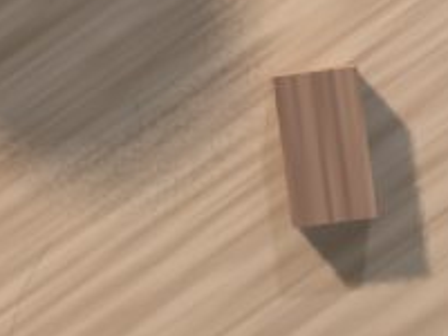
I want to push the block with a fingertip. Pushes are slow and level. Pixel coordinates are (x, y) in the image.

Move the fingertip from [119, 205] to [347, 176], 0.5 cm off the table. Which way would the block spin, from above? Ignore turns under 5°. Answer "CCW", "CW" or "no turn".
CCW
